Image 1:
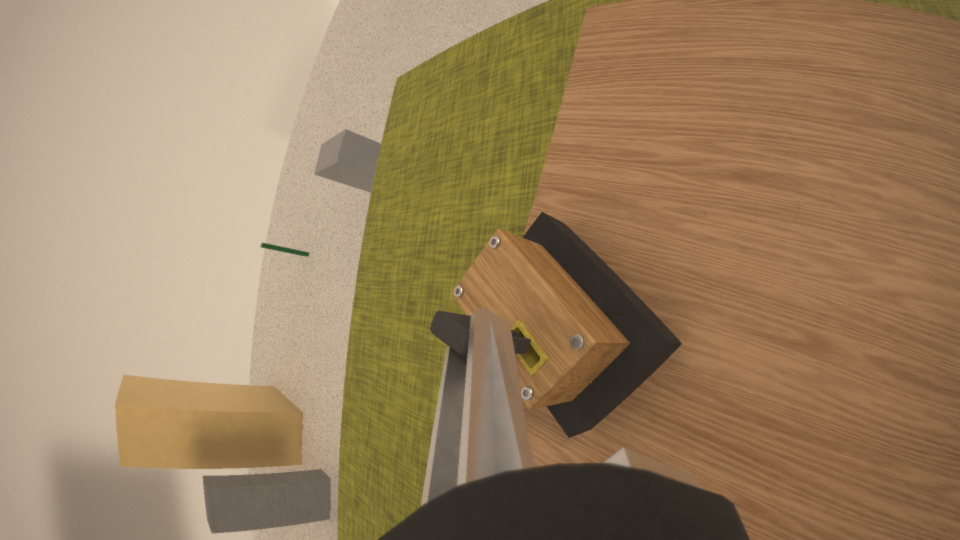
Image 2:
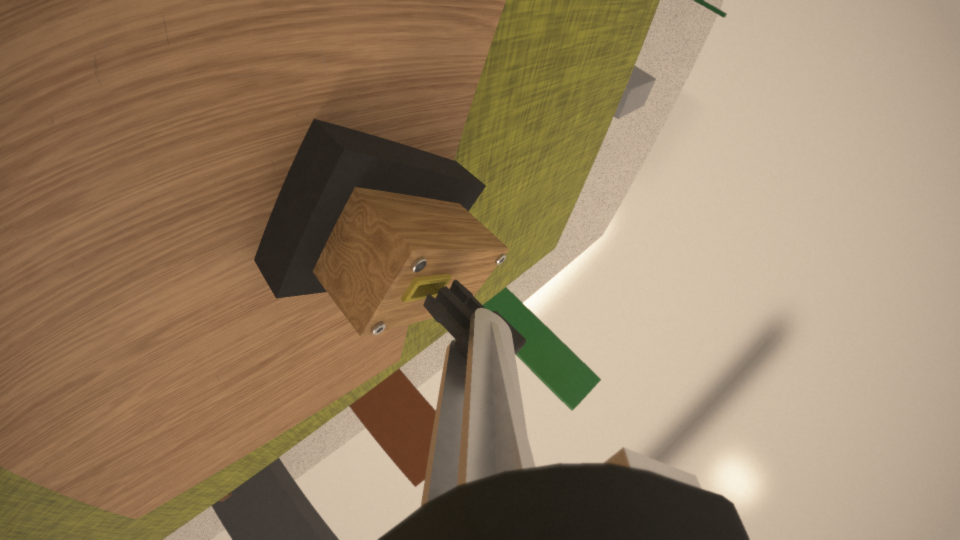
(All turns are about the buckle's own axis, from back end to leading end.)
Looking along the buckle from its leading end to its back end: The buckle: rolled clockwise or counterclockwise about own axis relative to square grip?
clockwise
